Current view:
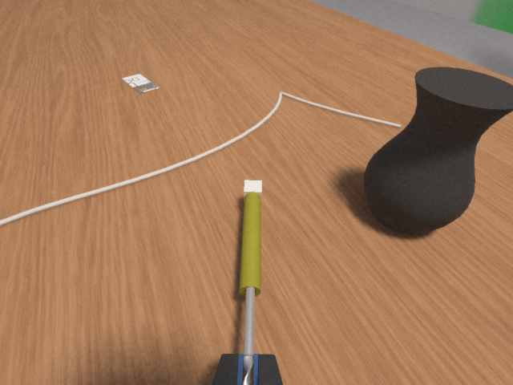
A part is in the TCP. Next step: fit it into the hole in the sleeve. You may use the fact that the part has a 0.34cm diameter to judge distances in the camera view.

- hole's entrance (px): (249, 291)
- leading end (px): (250, 288)
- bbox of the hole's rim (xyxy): [244, 289, 255, 294]
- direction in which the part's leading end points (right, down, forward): [0.00, -0.61, 0.79]
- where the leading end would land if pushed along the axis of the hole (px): (250, 285)
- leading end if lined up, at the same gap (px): (249, 294)
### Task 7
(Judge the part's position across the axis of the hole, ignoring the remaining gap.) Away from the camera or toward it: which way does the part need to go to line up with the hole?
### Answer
away
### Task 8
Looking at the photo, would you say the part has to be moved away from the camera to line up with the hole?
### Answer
Yes
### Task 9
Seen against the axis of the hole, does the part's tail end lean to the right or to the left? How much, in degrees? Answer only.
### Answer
0 deg
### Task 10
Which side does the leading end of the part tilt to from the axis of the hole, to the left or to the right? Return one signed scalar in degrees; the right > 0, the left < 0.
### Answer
0
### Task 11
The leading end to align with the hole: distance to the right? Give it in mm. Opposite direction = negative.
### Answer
-0.3
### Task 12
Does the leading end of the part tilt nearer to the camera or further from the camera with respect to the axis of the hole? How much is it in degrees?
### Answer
6 deg further
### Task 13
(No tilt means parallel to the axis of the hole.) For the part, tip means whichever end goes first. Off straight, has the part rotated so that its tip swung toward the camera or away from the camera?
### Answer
Away from the camera
